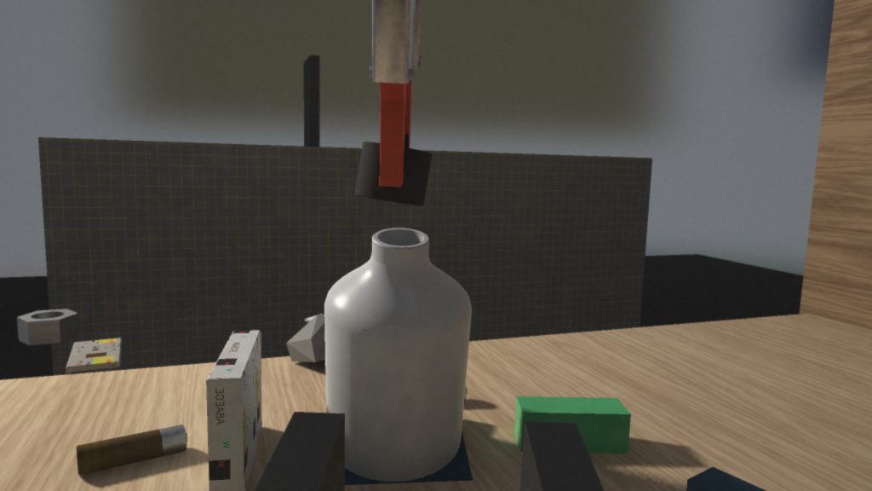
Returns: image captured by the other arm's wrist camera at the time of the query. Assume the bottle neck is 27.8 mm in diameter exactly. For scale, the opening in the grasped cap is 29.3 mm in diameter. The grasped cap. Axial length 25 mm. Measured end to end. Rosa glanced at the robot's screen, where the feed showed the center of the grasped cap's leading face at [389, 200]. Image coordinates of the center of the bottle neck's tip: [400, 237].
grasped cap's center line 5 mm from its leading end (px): [391, 190]
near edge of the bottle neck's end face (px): [400, 247]
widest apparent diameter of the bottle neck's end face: 55 px
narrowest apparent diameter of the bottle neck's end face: 19 px
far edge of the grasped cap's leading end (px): [388, 199]
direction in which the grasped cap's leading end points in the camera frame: [-0.17, 0.98, 0.09]
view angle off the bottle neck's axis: 69°
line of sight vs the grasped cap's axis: 89°
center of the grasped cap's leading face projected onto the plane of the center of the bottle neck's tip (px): [388, 236]
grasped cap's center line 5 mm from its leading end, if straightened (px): [389, 190]
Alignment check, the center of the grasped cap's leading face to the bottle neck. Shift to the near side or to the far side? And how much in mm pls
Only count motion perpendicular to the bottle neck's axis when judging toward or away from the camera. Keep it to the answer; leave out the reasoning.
near side, 0.7 mm
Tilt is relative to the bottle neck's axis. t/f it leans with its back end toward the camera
false
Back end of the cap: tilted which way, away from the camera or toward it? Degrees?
Away from the camera, 16°
